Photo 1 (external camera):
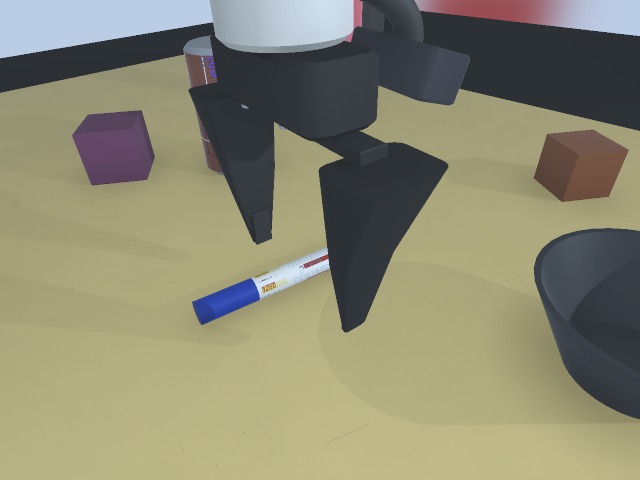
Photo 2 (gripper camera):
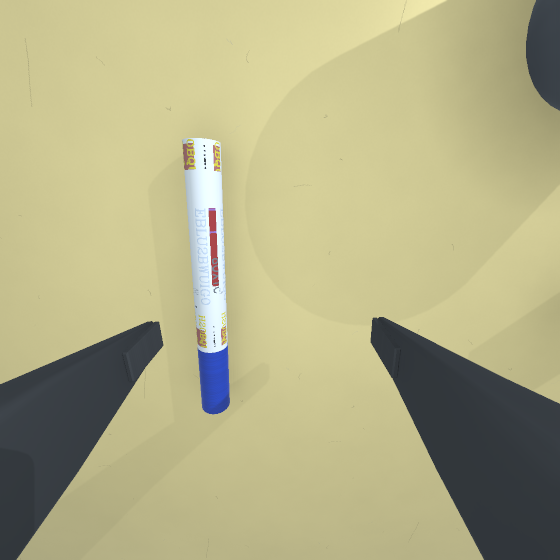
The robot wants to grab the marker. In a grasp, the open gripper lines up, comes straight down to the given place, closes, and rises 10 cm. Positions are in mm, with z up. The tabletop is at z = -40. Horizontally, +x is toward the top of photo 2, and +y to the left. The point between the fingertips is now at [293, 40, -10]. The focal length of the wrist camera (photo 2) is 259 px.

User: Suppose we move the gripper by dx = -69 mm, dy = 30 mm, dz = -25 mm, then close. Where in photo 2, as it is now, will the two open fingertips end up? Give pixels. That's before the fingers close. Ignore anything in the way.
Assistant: [147, 411] and [297, 409]

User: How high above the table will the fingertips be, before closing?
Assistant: 5 mm

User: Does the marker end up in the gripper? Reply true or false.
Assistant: false
